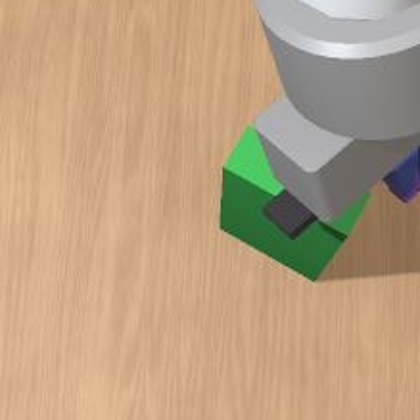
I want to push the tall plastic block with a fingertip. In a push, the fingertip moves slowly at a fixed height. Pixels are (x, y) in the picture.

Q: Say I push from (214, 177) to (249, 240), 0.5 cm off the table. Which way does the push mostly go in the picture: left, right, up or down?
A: down

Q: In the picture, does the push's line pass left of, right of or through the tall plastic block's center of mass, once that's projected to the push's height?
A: Left of it

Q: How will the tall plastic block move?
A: It slides, and turns counterclockwise by about 10° (seen from above).
